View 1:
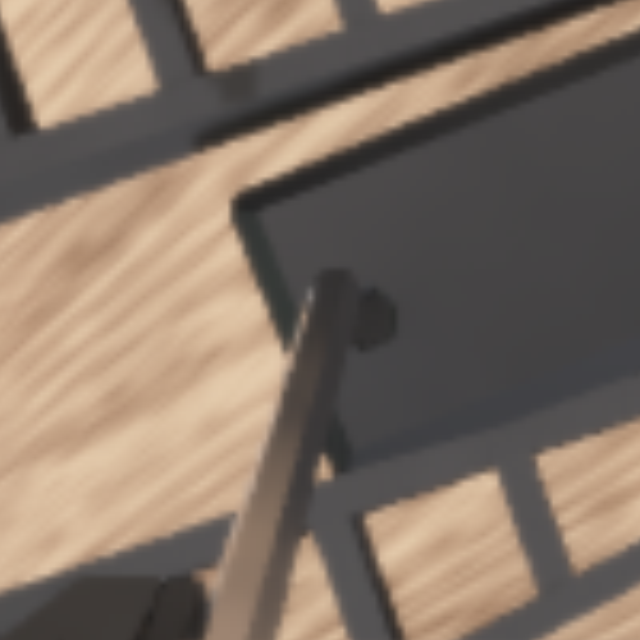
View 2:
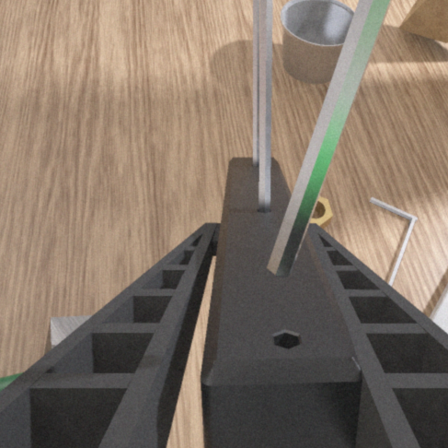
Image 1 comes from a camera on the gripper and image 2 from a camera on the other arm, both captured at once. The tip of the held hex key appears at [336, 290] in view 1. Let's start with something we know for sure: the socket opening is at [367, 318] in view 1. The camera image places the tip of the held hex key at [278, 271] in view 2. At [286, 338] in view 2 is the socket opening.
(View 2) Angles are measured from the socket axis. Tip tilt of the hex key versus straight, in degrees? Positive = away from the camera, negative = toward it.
+2°
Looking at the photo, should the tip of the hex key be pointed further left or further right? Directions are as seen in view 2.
It should be pointed further right.
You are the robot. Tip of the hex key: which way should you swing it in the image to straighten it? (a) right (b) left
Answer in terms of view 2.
a
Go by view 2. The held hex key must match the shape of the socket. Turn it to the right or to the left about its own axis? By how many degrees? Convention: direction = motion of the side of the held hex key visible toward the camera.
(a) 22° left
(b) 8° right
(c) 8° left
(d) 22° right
d
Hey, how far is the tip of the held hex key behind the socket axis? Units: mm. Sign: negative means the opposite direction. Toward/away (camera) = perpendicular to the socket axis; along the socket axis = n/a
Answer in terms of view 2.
-0.6
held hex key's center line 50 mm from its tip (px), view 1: [277, 494]
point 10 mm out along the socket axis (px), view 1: [351, 308]
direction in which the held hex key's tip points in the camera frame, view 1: [-0.01, -0.32, 0.95]
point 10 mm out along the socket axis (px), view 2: [288, 277]
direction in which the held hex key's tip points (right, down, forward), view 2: [-0.29, 0.88, 0.36]
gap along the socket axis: 11.2 mm
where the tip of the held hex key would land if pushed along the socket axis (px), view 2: [277, 341]
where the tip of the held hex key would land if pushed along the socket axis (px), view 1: [354, 301]
